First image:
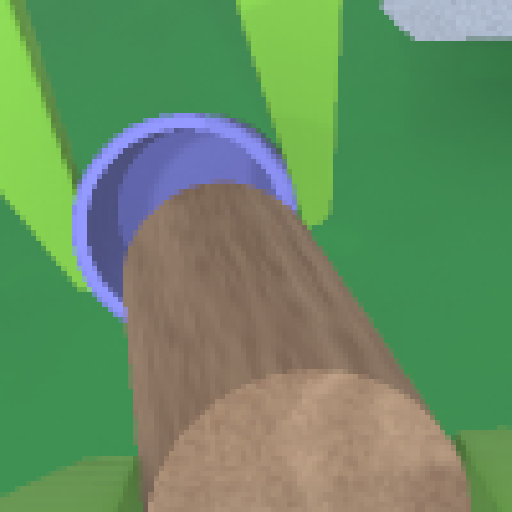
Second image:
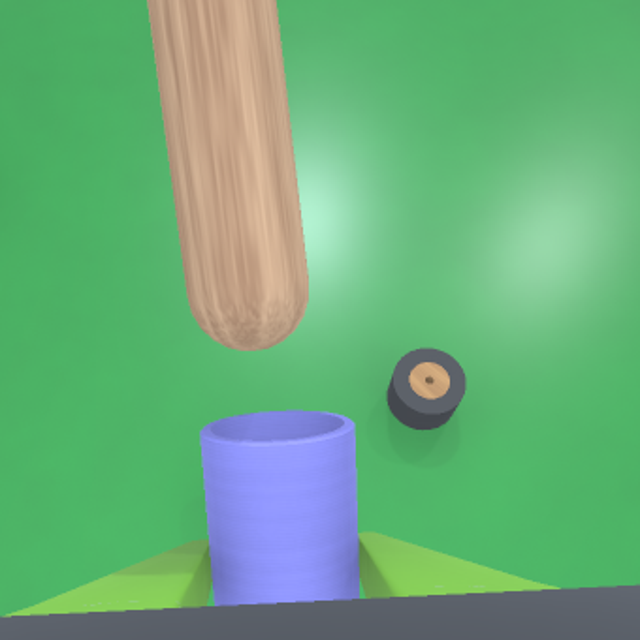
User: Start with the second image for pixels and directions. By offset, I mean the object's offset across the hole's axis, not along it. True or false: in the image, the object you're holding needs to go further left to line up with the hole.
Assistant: False

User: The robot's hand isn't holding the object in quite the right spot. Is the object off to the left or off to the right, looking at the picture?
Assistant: It's off to the left.

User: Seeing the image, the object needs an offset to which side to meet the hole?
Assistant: The right

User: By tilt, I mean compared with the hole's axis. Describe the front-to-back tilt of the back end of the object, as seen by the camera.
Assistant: Leaning away from the camera

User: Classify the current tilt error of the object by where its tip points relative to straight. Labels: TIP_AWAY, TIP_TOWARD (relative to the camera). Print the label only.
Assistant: TIP_TOWARD

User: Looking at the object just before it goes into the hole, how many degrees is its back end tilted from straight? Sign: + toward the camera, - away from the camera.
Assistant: -8°

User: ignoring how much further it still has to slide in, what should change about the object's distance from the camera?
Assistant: make it closer

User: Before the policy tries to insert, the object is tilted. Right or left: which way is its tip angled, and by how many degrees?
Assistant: Right, 4 degrees
